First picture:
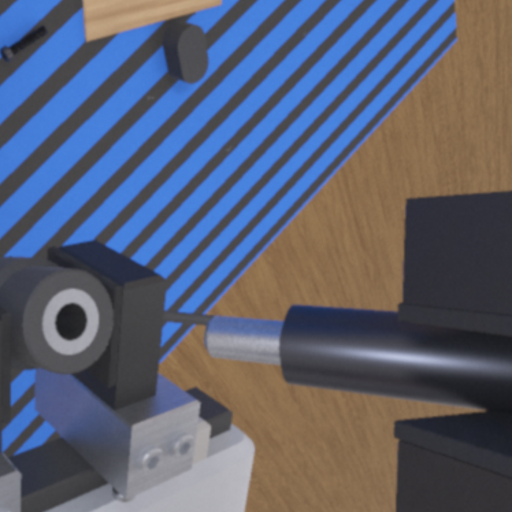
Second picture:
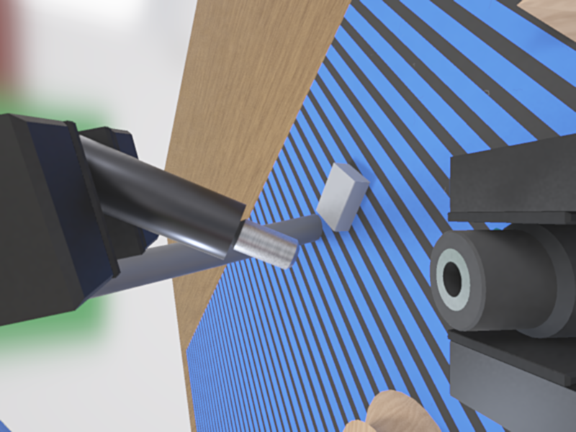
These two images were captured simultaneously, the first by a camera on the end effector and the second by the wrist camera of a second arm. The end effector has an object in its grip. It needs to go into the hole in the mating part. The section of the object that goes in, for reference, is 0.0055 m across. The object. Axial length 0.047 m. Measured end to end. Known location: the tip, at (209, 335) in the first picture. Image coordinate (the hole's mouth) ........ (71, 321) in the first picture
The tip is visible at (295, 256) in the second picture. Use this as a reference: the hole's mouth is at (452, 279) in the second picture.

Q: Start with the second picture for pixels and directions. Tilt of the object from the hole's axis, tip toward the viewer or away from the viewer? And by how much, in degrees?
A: Away, 8°
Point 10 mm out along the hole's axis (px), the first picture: (106, 328)
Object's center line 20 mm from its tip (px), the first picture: (369, 351)
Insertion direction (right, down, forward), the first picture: [-0.56, -0.03, 0.83]
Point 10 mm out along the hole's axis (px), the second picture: (397, 280)
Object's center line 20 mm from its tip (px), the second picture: (183, 211)
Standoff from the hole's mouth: 2.79 cm
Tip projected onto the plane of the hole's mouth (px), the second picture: (451, 254)
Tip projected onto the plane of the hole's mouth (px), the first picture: (93, 315)
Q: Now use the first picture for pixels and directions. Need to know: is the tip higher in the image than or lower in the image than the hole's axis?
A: Higher
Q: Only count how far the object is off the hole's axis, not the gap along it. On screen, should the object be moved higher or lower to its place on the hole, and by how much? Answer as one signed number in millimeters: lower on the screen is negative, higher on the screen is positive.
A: -1.7 mm
